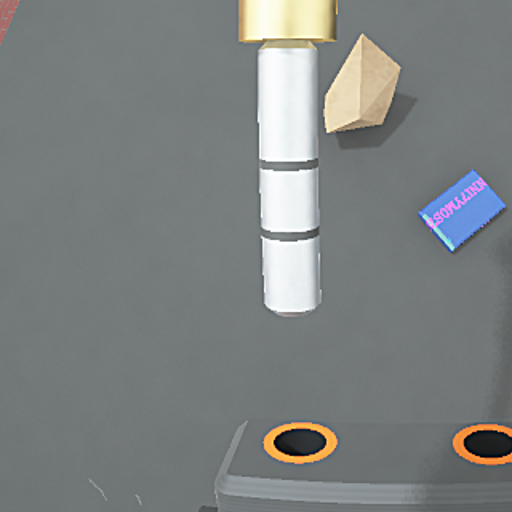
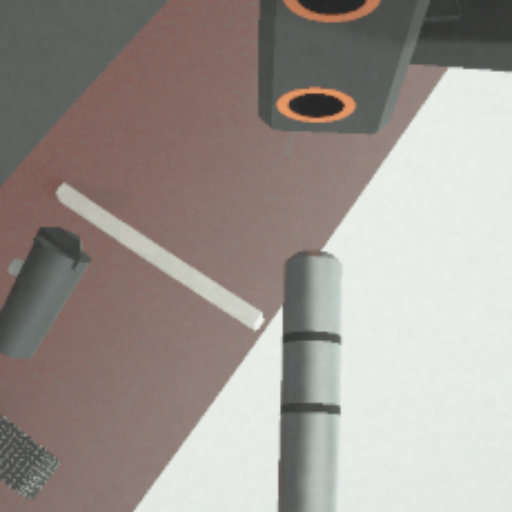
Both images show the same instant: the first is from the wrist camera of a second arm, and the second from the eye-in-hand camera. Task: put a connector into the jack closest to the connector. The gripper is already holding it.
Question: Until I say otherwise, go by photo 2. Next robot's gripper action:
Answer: It's lined up and straight, so slide it straight in.

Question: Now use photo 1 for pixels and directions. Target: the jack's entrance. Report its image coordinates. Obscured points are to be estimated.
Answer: [300, 442]

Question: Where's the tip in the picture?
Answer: [293, 309]

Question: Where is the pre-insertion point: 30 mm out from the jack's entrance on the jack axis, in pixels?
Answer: [289, 209]

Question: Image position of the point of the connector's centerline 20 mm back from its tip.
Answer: [288, 134]

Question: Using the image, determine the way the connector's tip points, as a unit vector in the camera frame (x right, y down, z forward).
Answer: [-0.01, 0.99, 0.14]

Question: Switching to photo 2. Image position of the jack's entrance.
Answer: [316, 105]

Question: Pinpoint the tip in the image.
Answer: [313, 256]

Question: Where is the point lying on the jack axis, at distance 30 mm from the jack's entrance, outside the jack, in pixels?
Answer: [311, 362]

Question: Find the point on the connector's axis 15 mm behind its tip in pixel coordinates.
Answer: [310, 392]

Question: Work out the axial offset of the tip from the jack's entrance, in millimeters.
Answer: 18.2

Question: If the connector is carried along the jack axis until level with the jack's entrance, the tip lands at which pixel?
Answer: [316, 105]

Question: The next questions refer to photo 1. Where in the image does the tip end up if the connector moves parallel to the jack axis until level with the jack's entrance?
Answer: [300, 442]

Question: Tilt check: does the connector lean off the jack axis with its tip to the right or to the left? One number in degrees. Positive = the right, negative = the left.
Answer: 0
